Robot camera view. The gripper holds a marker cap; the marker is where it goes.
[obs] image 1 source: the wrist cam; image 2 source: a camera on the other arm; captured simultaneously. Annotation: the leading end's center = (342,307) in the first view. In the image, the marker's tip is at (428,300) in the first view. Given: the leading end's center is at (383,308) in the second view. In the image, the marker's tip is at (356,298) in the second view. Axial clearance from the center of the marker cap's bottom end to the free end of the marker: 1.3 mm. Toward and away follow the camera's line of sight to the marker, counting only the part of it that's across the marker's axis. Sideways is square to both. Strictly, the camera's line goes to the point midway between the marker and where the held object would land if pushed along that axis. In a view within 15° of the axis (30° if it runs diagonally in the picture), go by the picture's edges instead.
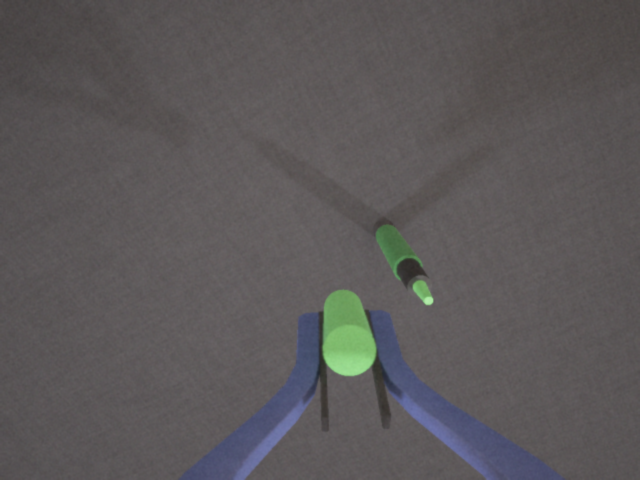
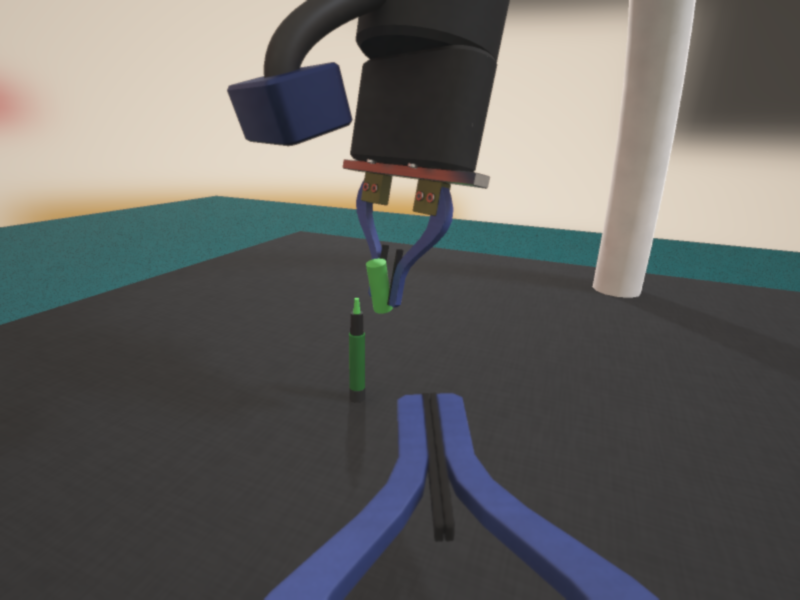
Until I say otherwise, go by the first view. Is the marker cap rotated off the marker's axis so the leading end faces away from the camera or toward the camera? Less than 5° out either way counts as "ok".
away
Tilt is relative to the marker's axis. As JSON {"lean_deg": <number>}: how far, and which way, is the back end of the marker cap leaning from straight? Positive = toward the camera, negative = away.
{"lean_deg": 12}
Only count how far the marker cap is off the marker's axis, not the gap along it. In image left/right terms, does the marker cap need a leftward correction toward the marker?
No
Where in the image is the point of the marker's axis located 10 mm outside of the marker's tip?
(439,318)
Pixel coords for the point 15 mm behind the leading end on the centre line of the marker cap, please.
(345,325)
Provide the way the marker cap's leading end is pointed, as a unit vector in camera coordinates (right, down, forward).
[0.02, -0.10, 1.00]
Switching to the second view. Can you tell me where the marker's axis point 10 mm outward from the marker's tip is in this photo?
(356,283)
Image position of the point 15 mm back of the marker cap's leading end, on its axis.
(379,286)
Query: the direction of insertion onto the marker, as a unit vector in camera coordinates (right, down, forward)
[-0.03, 0.93, 0.35]
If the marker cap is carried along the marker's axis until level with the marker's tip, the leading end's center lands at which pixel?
(383,310)
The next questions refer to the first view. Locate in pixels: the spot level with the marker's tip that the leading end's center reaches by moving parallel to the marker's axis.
(342,305)
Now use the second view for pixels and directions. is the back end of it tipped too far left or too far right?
left
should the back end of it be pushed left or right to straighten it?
right
